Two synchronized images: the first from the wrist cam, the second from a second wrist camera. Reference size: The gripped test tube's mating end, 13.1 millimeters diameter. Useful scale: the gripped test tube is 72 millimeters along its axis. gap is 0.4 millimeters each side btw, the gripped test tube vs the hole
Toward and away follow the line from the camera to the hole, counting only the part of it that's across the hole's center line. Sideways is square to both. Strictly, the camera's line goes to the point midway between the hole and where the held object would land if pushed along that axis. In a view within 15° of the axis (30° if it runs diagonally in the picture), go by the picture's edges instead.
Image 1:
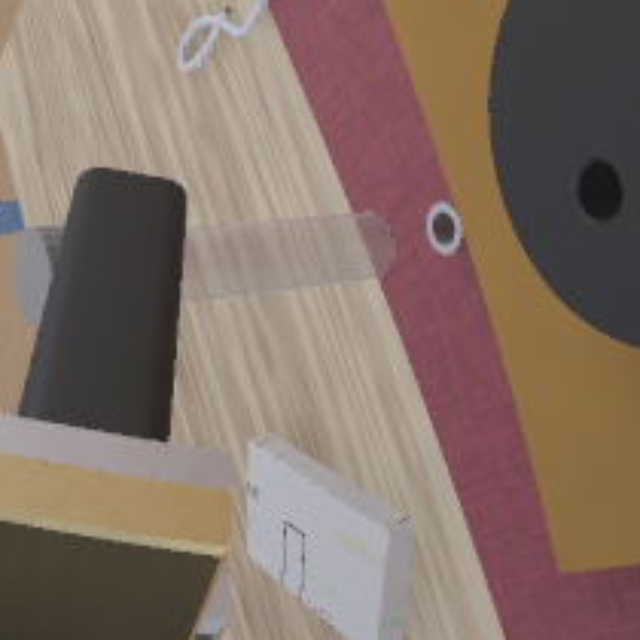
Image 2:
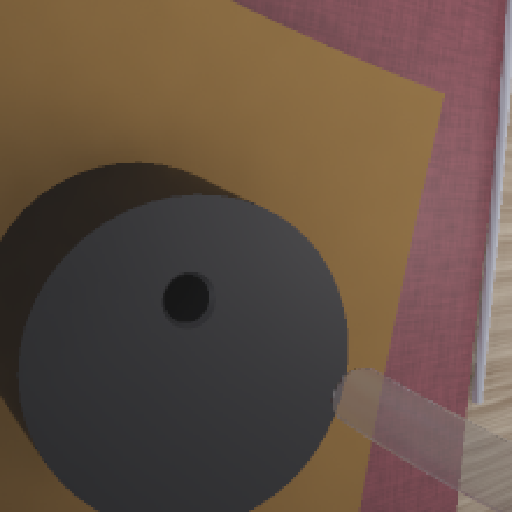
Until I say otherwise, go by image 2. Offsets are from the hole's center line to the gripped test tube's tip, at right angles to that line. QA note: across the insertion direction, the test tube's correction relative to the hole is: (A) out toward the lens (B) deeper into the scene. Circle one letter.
B
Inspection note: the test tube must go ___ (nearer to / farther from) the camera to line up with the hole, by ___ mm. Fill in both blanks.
Farther from, 3.7 mm
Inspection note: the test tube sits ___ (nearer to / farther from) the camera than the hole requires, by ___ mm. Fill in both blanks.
Nearer to, 3.7 mm
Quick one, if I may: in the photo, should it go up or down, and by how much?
Down, 2.4 mm
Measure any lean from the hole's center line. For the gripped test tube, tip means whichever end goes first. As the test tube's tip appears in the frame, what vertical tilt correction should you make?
Tip tilted down
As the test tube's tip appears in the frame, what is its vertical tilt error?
Tip tilted up
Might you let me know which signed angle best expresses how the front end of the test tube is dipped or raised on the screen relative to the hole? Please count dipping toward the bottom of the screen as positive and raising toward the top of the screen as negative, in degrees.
-4°
